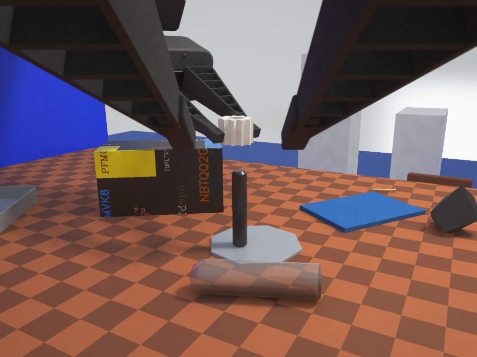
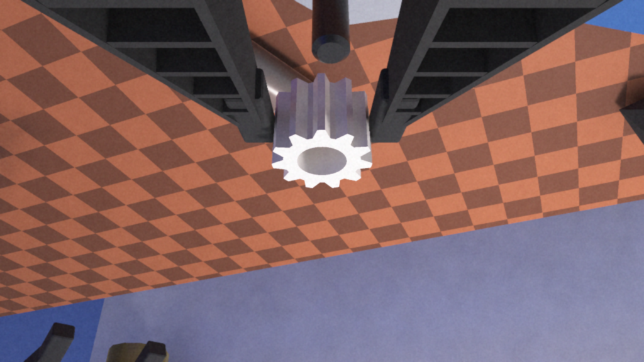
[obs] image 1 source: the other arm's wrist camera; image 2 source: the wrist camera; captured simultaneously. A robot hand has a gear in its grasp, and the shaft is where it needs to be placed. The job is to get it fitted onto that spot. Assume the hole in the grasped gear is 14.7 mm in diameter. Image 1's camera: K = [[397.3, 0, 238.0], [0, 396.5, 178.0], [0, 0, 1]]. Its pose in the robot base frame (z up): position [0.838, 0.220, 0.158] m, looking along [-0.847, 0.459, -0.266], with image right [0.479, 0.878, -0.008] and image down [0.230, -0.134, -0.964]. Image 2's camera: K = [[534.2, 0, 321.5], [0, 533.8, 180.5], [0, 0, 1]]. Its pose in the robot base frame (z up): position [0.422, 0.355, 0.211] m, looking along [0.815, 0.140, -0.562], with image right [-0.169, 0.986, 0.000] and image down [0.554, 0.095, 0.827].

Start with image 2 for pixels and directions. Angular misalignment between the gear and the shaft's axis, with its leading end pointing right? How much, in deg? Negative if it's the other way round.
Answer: 0

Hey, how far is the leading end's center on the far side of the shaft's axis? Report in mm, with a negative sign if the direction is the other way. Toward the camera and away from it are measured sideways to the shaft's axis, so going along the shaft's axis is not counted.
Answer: -1

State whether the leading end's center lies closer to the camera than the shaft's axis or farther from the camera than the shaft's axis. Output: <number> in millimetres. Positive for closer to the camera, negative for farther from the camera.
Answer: 1

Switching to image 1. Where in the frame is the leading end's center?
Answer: (235, 142)

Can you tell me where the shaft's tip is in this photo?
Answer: (239, 170)

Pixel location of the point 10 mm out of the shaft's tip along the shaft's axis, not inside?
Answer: (239, 159)

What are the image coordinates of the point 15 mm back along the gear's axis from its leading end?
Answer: (235, 124)

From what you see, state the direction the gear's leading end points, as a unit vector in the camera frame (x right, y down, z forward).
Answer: [-0.01, 0.96, 0.29]

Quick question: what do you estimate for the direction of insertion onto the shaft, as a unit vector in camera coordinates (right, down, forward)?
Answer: [0.01, 0.96, 0.27]

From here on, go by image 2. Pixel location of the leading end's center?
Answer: (321, 106)

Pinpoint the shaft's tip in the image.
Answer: (331, 53)

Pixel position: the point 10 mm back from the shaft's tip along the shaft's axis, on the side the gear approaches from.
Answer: (331, 74)

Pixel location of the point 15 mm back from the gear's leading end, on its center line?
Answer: (321, 145)

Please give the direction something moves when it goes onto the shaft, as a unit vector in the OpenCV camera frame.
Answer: [0.00, -0.83, 0.56]

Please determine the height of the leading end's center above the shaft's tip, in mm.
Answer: 25

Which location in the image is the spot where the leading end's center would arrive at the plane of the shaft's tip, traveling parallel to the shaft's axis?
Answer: (321, 51)

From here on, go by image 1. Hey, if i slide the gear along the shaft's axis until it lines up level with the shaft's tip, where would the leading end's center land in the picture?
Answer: (235, 171)

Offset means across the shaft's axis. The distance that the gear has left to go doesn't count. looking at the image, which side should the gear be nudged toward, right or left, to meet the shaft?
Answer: right

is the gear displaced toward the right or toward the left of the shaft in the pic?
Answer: toward the left

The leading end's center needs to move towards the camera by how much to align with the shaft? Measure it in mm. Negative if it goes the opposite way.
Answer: -1

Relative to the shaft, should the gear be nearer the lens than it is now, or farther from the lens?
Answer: Farther

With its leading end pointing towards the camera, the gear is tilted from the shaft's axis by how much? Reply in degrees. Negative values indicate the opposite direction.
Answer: -1
